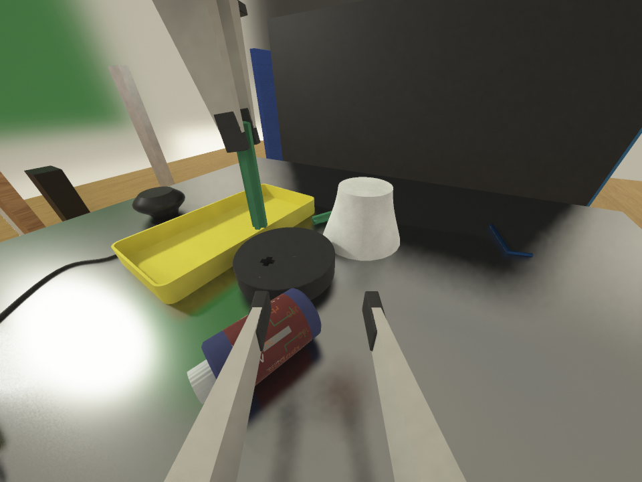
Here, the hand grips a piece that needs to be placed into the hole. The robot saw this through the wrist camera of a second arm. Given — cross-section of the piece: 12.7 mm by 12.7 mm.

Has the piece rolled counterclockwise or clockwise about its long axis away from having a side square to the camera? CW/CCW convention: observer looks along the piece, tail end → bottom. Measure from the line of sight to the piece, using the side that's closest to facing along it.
clockwise
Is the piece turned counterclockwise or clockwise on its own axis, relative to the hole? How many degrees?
Can't tell exactly from this view: somewhere between 15° clockwise and 16° counterclockwise. I'd look again from closer, or from another side.
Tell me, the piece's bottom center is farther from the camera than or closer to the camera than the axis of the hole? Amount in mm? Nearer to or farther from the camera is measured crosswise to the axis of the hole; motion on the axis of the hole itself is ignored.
farther, 0.1 mm
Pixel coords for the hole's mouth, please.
(267, 261)
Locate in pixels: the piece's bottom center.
(260, 226)
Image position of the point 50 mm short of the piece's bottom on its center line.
(249, 171)
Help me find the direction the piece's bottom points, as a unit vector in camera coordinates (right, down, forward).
[0.02, 0.83, 0.56]
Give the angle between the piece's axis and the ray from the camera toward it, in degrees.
61°
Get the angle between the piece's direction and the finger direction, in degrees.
8°
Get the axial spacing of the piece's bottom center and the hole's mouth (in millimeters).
41.1 mm
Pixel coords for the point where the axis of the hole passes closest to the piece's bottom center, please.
(260, 226)
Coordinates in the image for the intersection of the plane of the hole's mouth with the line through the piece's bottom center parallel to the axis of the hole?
(267, 261)
